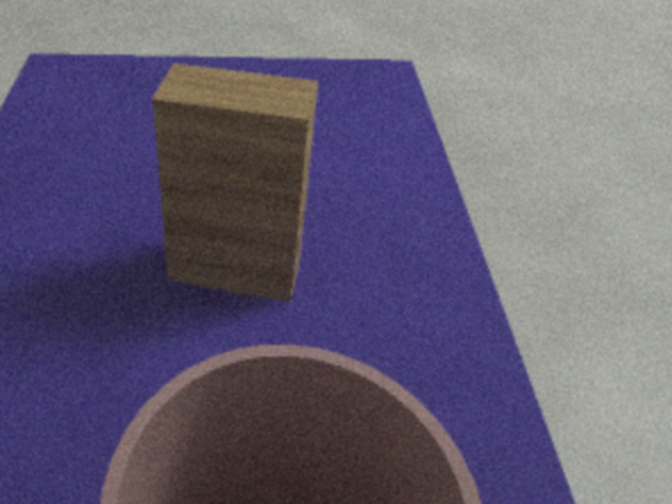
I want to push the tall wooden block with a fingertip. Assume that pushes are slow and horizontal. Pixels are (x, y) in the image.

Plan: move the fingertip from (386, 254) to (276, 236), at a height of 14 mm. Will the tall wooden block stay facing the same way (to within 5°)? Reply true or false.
false
